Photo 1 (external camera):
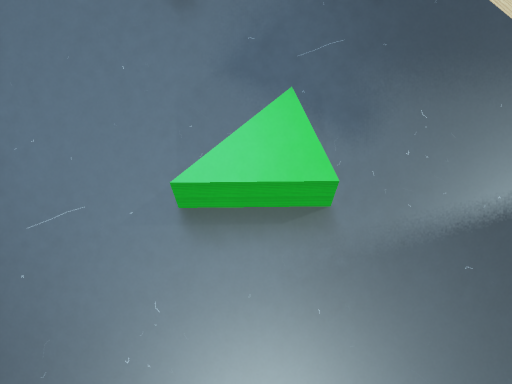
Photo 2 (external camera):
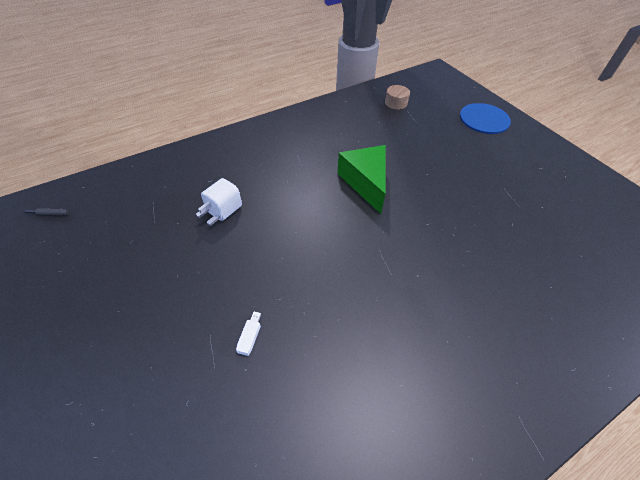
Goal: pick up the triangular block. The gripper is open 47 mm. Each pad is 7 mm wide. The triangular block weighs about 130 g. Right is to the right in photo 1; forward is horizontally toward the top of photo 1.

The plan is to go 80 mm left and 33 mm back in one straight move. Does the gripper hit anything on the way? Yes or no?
No
